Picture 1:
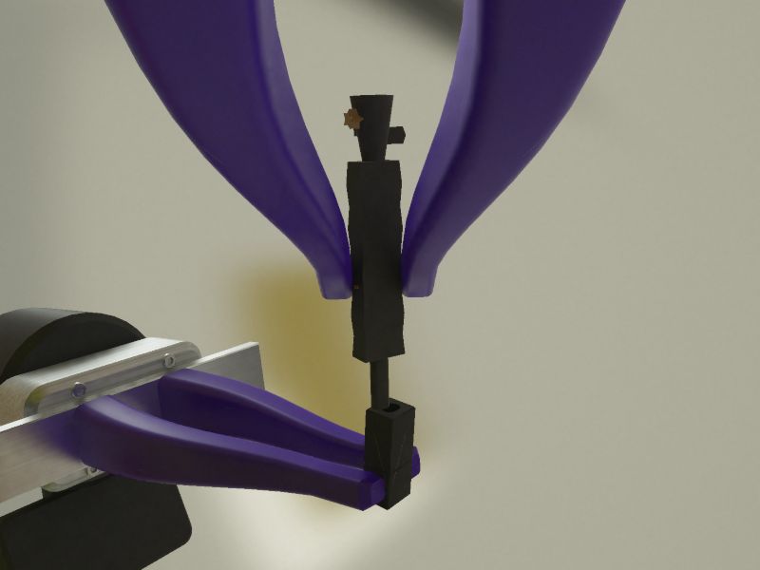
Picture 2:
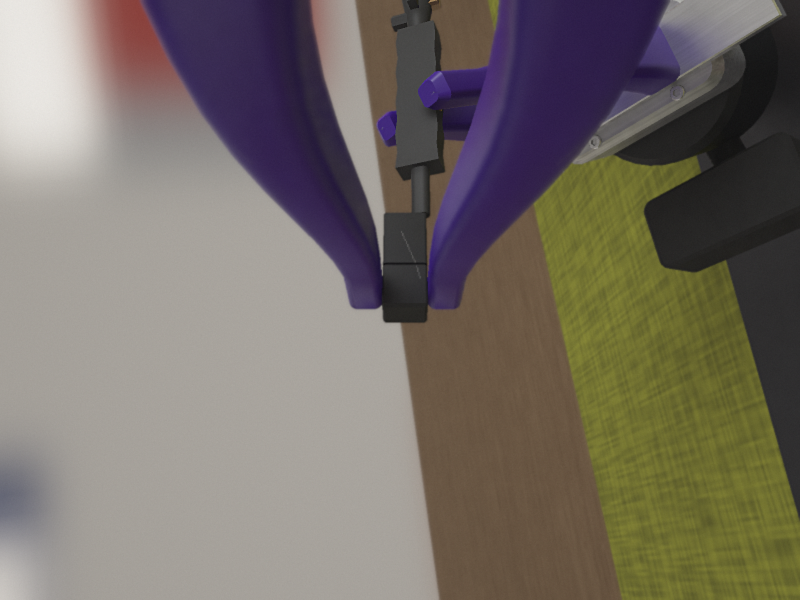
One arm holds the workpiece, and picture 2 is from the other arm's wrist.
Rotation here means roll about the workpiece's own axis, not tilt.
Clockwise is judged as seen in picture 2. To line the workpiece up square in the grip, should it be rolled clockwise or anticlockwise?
anticlockwise
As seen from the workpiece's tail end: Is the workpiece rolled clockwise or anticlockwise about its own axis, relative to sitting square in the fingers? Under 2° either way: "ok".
anticlockwise
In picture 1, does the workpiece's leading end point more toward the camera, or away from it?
away
